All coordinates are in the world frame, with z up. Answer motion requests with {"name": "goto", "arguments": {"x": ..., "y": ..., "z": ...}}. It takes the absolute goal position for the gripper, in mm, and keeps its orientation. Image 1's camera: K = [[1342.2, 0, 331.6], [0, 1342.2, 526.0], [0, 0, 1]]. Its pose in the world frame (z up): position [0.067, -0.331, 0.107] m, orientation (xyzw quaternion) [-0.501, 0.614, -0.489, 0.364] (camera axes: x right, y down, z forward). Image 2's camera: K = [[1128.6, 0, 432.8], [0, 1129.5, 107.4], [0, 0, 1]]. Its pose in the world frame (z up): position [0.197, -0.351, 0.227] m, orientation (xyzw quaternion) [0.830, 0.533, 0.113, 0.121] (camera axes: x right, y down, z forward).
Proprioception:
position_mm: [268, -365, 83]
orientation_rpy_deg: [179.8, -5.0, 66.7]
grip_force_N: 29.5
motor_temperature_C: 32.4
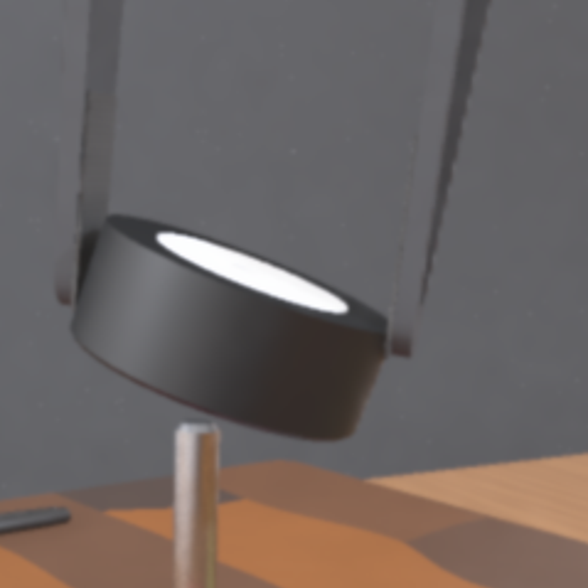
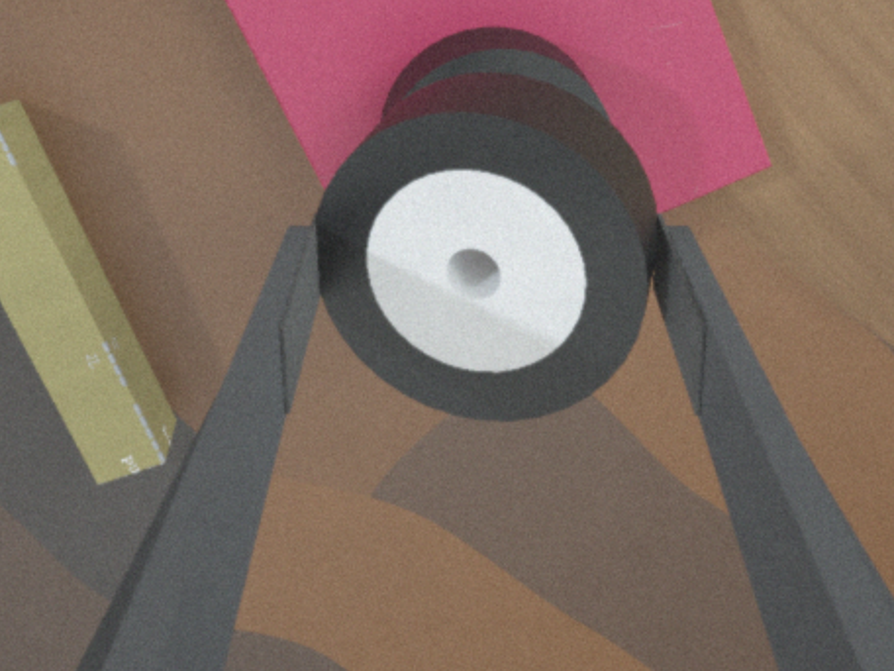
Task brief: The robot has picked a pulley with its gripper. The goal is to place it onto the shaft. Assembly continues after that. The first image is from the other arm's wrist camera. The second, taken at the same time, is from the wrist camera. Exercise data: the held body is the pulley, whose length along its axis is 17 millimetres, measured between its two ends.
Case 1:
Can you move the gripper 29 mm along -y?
{"name": "goto", "arguments": {"x": 268, "y": -394, "z": 83}}
